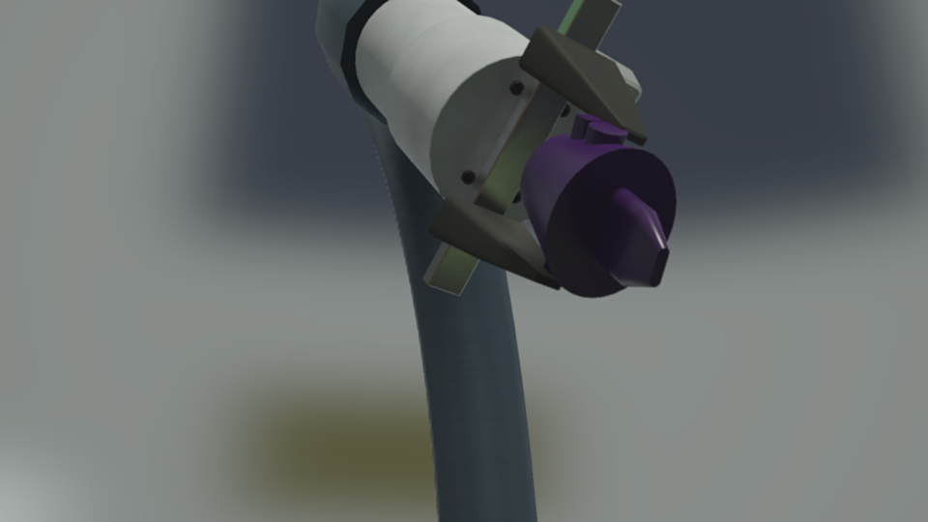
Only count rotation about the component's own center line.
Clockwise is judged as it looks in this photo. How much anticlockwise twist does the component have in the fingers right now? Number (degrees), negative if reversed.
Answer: 18
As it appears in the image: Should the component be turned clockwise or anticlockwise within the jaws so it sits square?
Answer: clockwise
